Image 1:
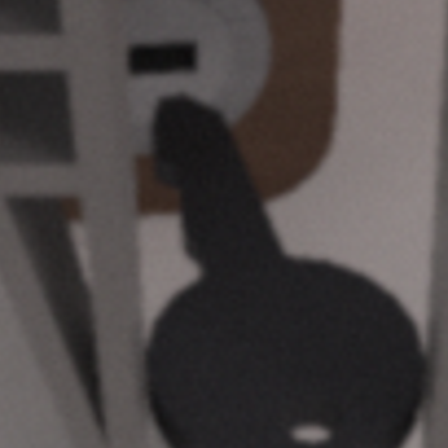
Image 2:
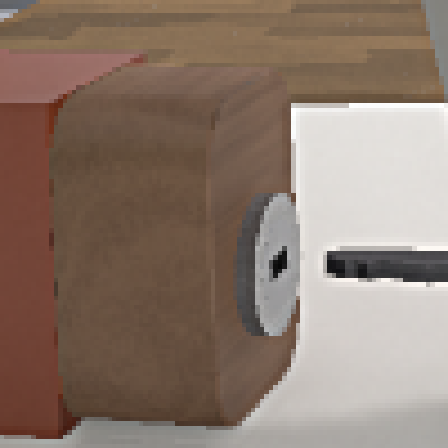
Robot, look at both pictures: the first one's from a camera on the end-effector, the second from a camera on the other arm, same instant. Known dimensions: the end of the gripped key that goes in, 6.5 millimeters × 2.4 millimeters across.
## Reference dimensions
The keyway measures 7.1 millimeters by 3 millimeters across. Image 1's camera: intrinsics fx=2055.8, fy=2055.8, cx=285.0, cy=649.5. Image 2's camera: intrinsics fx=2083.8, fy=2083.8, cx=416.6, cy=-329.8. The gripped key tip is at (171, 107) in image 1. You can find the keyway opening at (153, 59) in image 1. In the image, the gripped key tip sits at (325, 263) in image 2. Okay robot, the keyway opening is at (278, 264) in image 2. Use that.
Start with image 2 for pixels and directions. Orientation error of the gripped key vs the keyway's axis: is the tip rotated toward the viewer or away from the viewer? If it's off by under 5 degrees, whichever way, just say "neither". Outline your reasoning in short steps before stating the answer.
Tip at (325, 263)
10 mm back along its center line: (398, 265)
If it were straight, that would be at (395, 266)
The difference has a component of 3.7 px away from the viewer
At about 2.09 px/mm, that's 3.7 / 2.09 = 1.8 mm
Its rear end leans asin(1.8 / 10) = 10° that way, so its tip points toward the viewer
Answer: Toward

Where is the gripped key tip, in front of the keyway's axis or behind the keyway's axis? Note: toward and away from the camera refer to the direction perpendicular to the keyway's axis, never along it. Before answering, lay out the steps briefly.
Image 2: tip at (325, 263), keyway at (278, 264)
Image 1: tip at (171, 107), keyway at (153, 59)
Let g be the gap along the axis, d the offset away from image 2's camera, and s the offset downward in image 2
s ≈ -0.4 mm
In image 2 it looks 6.3 mm out along the axis: 0.94 g + 0.33 d = 6.3
In image 1 it looks 0.8 mm across the axis (right is positive): 0.92 d - 0.4 s = 0.8
Solving: g = 6.5 mm, d = 0.7 mm
Answer: Behind

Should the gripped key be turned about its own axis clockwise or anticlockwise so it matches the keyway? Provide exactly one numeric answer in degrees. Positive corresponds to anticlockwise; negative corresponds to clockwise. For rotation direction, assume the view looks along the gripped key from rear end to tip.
-1
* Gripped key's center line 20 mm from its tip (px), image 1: (248, 287)
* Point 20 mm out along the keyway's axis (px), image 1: (180, 228)
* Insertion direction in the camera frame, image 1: [-0.14, -0.79, 0.60]
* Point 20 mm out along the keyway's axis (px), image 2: (420, 270)
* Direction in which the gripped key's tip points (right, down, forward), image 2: [-0.99, -0.01, 0.10]
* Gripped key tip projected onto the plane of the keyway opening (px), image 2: (280, 261)
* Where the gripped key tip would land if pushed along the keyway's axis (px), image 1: (162, 56)

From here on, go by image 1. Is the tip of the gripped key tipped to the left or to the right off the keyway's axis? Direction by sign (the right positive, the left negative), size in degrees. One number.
-10

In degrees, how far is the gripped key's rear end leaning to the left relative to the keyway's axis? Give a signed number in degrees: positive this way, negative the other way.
-10

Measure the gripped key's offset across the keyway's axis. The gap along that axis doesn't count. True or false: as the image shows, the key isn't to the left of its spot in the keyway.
True
